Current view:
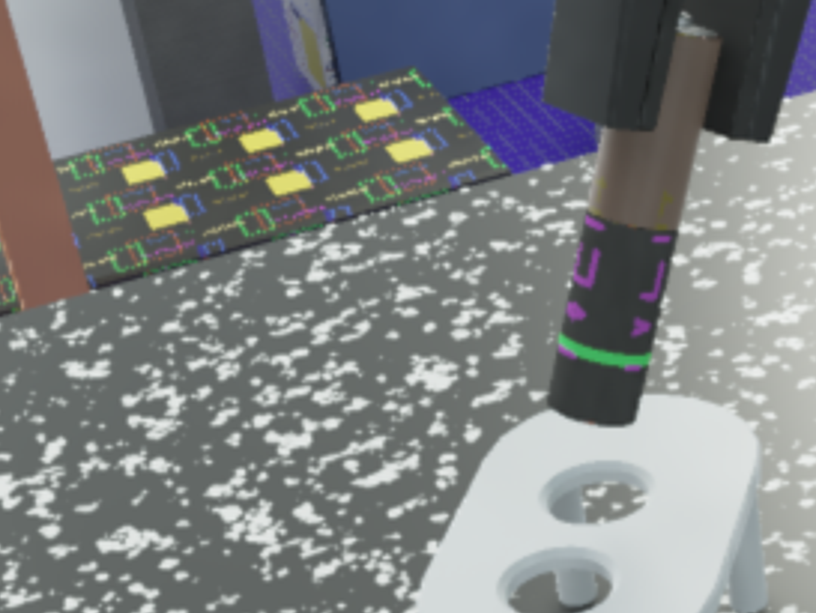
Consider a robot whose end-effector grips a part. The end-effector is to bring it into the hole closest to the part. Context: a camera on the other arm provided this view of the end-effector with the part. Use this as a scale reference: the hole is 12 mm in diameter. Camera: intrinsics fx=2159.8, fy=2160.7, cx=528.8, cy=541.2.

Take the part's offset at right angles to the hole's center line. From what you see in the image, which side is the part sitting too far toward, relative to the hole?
The right
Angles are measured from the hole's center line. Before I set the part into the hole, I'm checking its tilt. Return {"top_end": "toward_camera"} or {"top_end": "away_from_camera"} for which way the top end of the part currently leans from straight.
{"top_end": "away_from_camera"}
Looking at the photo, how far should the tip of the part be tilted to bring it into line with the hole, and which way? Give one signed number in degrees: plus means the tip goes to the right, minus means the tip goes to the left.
20°
